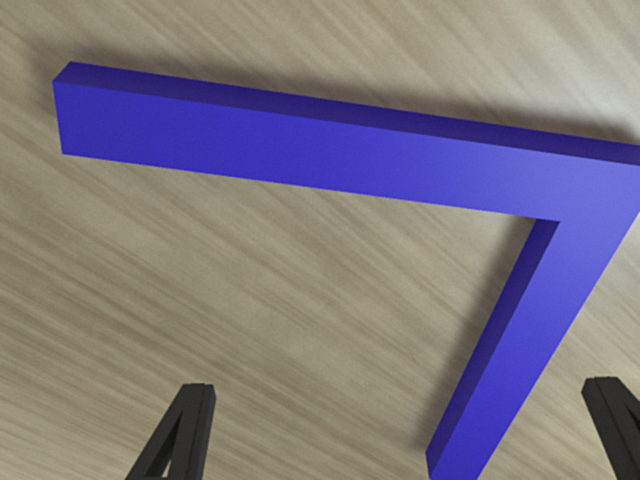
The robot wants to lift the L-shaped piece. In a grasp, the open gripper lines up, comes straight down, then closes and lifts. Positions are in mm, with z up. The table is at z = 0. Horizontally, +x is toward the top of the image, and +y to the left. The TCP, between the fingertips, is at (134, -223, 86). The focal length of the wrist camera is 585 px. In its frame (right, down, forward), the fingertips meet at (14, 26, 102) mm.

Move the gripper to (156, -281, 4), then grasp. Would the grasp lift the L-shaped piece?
No
